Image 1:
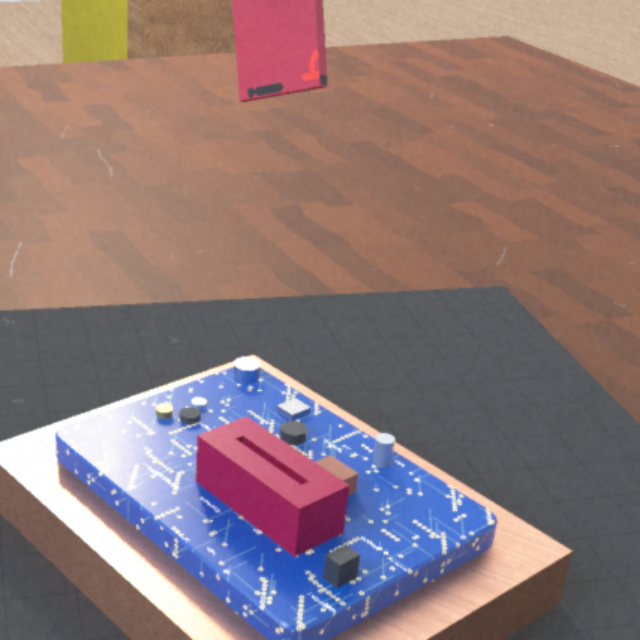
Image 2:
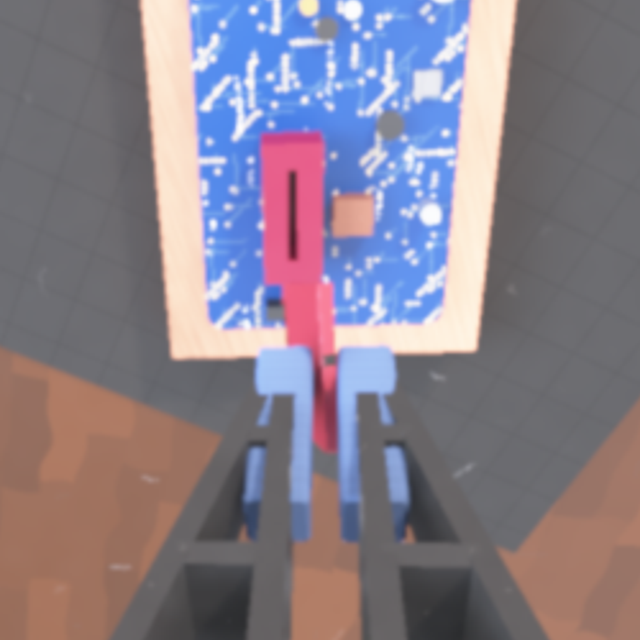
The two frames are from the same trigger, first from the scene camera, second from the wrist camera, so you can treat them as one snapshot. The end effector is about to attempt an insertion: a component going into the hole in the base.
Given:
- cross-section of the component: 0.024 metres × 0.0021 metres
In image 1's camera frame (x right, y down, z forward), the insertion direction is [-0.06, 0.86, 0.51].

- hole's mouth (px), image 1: (271, 459)
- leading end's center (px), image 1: (281, 94)
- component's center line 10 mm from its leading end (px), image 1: (278, 43)
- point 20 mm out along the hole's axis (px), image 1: (277, 387)
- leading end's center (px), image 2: (292, 352)
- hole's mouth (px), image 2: (292, 216)
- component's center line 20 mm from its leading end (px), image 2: (313, 362)
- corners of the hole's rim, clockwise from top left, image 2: (287, 170), (297, 170), (297, 260), (288, 261)
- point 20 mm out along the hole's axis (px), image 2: (295, 241)
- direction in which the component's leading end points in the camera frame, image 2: [-0.09, -0.17, 0.98]
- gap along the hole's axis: 87.6 mm
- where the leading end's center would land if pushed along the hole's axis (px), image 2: (282, 208)
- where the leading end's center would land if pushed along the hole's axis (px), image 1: (256, 459)

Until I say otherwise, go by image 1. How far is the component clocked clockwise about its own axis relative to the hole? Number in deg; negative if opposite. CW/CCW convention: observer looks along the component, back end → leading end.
-1.3

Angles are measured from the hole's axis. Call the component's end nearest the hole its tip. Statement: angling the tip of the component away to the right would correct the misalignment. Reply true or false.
false

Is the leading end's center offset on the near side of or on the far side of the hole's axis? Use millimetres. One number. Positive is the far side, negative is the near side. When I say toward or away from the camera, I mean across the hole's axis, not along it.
-0.3

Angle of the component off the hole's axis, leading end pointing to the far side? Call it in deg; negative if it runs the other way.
-20.9

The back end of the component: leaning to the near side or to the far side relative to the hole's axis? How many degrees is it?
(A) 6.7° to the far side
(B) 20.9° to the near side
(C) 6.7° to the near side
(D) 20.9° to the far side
D

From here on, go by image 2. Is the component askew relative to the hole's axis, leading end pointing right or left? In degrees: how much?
left, 9.5°

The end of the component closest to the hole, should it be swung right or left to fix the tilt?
It should be swung right.
